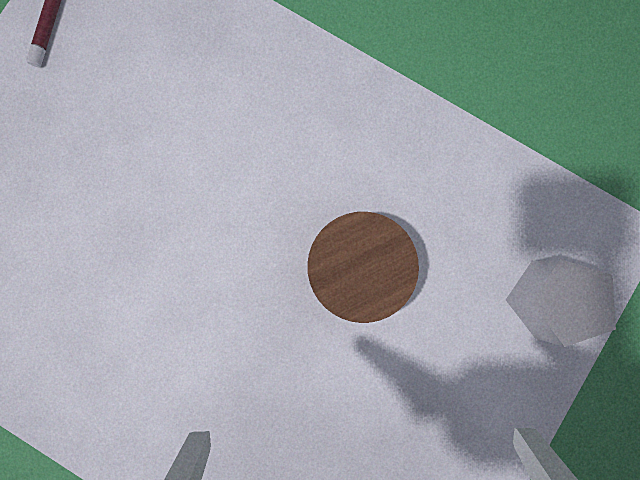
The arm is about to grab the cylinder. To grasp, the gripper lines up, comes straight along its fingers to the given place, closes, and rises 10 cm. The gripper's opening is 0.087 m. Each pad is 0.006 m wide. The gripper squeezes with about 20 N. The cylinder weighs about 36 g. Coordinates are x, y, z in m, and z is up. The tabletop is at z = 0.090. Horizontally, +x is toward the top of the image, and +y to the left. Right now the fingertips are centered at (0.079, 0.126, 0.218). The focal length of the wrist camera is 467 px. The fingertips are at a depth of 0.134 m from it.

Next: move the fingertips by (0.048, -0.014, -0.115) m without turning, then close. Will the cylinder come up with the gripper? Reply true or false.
true

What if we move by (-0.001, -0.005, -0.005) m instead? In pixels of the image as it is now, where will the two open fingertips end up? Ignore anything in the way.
(231, 436) and (523, 433)

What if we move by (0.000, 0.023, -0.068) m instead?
(195, 384) and (396, 382)

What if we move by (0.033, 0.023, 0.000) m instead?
(135, 320) and (430, 317)

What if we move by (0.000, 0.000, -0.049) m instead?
(240, 395) and (462, 392)

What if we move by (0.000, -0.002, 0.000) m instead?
(216, 438) and (519, 435)

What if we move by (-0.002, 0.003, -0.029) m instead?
(220, 414) and (470, 411)
